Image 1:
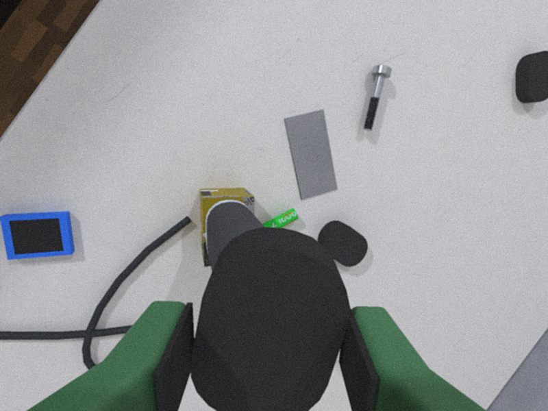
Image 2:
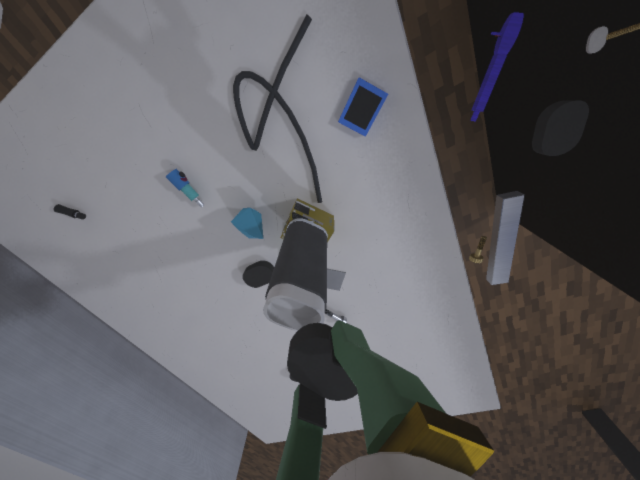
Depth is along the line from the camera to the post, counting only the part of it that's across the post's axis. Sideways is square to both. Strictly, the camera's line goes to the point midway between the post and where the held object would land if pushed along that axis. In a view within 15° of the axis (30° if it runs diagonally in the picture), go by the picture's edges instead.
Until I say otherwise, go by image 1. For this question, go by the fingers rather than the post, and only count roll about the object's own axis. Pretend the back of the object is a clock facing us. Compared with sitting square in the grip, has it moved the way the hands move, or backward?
It has moved the way the hands move, 11°.
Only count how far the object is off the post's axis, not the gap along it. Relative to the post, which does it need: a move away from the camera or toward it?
away
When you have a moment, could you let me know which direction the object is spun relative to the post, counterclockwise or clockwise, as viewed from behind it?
Clockwise
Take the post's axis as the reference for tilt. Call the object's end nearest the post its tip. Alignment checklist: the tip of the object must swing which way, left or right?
left
